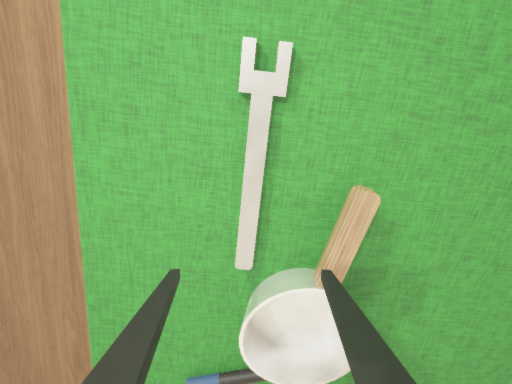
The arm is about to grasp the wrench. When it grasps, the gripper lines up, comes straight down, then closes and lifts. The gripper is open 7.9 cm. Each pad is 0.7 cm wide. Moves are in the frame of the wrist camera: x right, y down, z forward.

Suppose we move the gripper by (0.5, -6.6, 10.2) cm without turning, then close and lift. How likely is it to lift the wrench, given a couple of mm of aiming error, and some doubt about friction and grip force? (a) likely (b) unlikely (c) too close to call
a

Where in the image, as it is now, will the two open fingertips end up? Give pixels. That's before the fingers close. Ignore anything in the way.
(214, 168) and (302, 168)

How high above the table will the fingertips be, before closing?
0.6 cm
